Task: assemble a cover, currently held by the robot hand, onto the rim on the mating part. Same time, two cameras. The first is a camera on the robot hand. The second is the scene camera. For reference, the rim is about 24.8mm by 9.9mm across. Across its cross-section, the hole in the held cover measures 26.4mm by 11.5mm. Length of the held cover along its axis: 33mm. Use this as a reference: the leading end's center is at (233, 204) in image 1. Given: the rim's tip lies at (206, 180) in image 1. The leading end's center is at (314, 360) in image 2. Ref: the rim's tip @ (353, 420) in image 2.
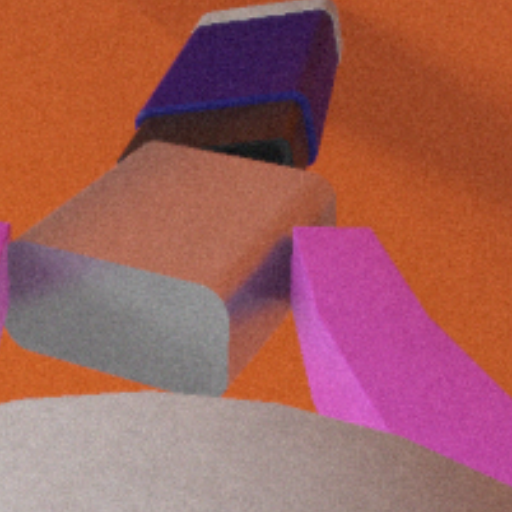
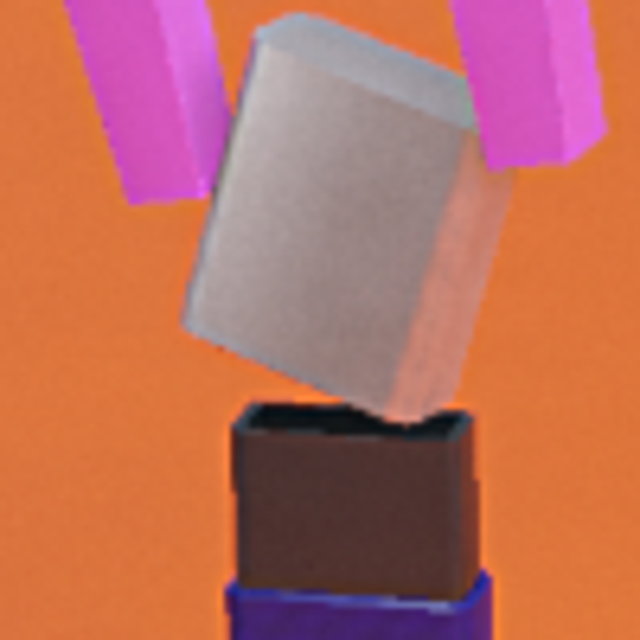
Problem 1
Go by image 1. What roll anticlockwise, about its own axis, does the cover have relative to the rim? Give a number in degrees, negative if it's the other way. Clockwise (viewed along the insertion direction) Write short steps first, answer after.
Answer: Across its leading end, its midline runs from (137, 183) to (336, 226)
Matched to the rim, that would run from (139, 203) to (335, 205)
So it's rolled about 11° clockwise
=> -11

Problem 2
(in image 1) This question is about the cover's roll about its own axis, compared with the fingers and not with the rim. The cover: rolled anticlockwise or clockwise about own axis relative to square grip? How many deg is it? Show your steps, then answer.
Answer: Across its leading end, its midline runs from (137, 183) to (336, 226)
Square in the fingers, that would run from (137, 181) to (336, 228)
So it's rolled about 1° anticlockwise
=> 1° anticlockwise

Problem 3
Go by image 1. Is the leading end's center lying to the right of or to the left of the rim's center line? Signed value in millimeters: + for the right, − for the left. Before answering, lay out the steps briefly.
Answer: Leading end at (233, 204), rim at (206, 180)
Gap along the axis ≈ 5.9 mm
Pushed straight on, it lands at (239, 188)
Its miss has a component of 33.2 px to the right
Scale that way ≈ 7.28 px/mm
Offset = 33.2 / 7.28 = 4.6 mm
=> +4.6

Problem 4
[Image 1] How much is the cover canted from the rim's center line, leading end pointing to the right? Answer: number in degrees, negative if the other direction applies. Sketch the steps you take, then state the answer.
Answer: Leading end at (233, 204)
30 mm back along its center line: (124, 305)
If it were straight, that would be at (196, 305)
The difference has a component of 67.4 px to the left
At about 8.93 px/mm, that's 67.4 / 8.93 = 7.5 mm
Its back end leans asin(7.5 / 30) = 14° that way, so its leading end points to the right
=> +14

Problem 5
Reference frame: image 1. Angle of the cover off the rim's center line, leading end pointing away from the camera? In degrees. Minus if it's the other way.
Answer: -8

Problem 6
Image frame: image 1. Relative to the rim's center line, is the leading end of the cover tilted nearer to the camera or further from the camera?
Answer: Nearer
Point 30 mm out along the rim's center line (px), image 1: (166, 273)
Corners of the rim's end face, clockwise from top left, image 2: (250, 399), (479, 411), (457, 443), (226, 430)
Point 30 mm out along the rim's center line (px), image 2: (343, 145)
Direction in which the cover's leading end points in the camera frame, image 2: [-0.24, 0.92, 0.31]
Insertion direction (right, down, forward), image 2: [0.04, 0.97, 0.23]
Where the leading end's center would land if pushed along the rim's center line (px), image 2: (316, 413)

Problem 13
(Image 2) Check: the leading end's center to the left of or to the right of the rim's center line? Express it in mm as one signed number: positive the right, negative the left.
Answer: -3.8

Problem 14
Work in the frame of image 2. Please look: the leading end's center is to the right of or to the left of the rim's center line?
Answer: Left
